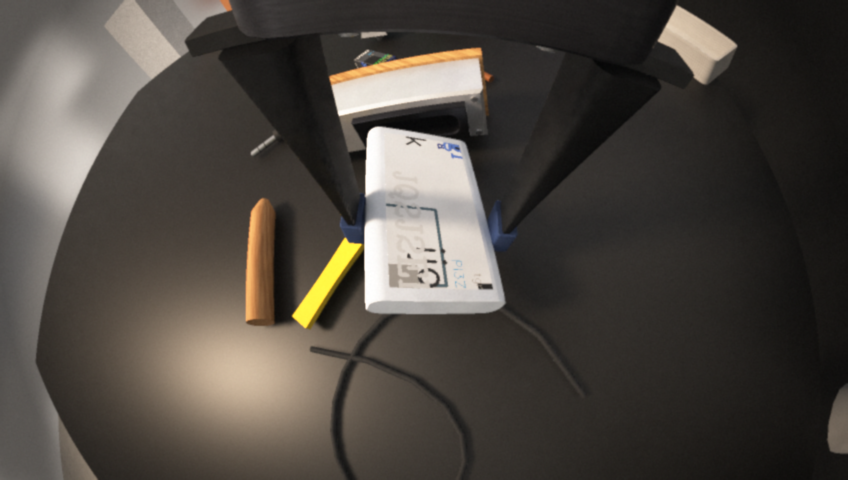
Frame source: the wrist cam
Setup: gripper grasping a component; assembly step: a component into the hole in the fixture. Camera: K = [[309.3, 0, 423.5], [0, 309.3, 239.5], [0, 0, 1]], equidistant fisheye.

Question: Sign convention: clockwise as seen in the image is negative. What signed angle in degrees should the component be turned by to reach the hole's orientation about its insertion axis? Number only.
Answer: 30.3

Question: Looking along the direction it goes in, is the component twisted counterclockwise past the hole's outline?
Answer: No.

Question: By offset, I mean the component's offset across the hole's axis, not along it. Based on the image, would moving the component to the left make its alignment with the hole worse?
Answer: No

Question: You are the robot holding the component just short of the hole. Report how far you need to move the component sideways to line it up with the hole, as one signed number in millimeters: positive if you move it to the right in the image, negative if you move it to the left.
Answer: -4.8 mm

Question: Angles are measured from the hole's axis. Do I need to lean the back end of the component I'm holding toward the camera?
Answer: No.

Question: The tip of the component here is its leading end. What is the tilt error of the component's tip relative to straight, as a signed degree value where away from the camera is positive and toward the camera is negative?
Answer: +8.6°

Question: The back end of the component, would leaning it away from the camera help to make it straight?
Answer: Yes

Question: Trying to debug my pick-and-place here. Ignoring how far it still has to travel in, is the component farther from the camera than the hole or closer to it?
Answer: Closer

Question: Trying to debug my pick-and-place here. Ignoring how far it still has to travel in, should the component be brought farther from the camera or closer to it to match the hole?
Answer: Farther

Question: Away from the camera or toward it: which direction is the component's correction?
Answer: Away from the camera.

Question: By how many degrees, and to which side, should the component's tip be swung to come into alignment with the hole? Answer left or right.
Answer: 7.5 degrees, right

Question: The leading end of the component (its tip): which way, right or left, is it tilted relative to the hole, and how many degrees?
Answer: Left, 7.5°

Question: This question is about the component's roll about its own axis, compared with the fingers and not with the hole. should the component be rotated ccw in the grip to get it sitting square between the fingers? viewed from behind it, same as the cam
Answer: yes
